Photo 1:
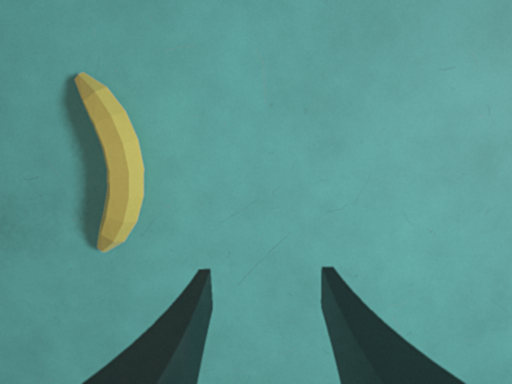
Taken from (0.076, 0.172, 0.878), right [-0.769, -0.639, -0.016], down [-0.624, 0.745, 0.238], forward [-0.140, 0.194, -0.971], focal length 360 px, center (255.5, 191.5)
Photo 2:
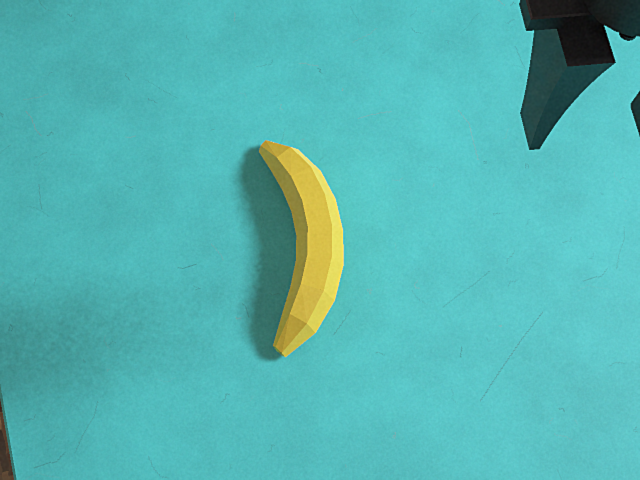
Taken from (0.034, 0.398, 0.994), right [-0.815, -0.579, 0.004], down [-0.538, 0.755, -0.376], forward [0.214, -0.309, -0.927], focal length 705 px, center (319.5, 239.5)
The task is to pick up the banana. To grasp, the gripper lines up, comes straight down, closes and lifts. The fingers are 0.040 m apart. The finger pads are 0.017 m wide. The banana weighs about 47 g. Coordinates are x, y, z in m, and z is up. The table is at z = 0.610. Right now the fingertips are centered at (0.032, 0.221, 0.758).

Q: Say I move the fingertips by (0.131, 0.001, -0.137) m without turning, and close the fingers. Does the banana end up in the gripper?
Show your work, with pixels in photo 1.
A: Open fingertips: (88, 78) and (146, 76)
Their height above the table: 0.011 m
Way in: a finger hits the banana at (87, 87).
Answer: No.
